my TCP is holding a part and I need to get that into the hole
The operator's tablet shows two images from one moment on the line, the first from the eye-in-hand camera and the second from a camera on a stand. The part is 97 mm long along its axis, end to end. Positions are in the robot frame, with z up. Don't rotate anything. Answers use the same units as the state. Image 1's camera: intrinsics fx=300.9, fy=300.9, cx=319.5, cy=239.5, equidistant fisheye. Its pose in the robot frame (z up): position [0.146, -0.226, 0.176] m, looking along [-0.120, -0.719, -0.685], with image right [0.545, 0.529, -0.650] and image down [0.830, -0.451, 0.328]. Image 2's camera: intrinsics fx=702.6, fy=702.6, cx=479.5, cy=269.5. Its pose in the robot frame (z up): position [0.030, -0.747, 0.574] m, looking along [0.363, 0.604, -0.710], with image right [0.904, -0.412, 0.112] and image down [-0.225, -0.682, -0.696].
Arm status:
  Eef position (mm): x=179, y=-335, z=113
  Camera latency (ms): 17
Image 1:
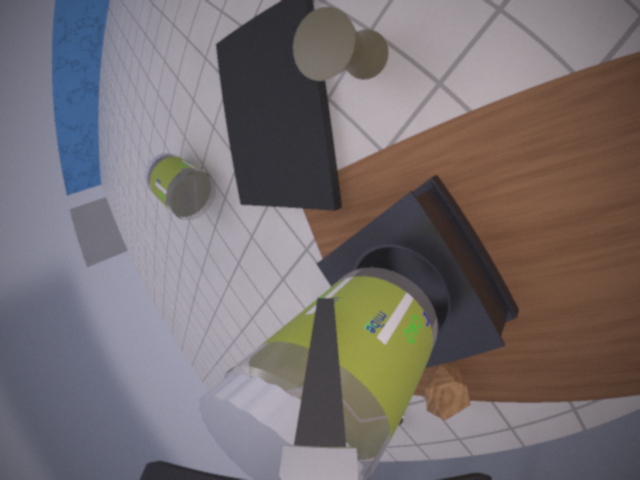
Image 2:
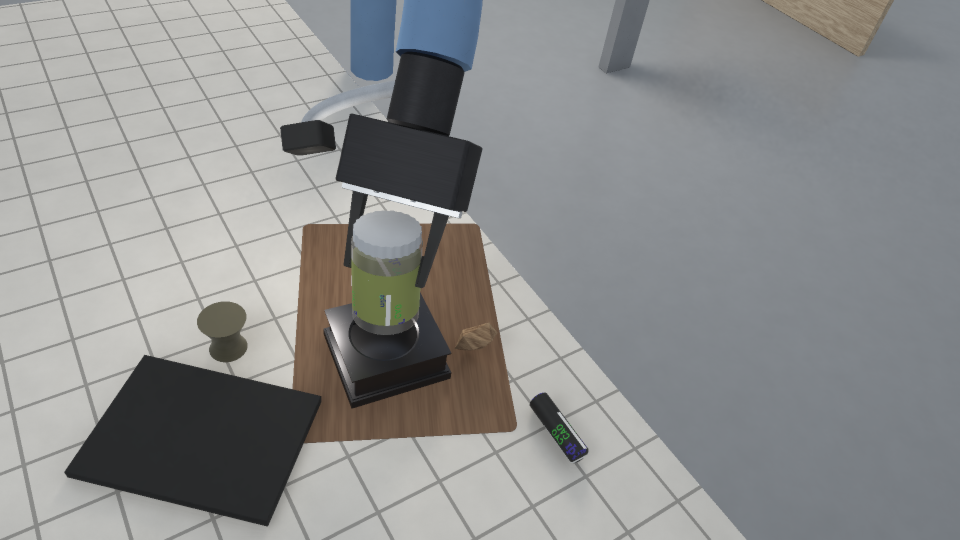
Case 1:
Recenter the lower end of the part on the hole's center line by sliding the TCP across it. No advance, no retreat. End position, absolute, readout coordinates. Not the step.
x=177, y=-337, z=113
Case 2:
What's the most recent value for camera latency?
17 ms
